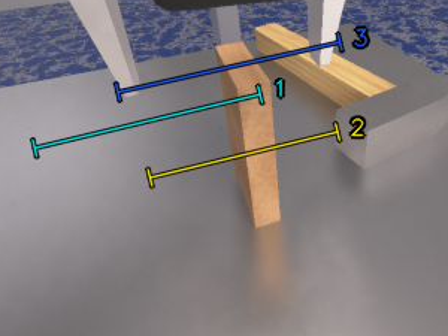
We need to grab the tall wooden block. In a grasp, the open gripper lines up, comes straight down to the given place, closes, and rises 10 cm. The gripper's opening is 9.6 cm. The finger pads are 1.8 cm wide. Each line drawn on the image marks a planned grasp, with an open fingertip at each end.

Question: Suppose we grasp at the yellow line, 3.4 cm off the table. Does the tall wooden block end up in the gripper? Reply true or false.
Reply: true
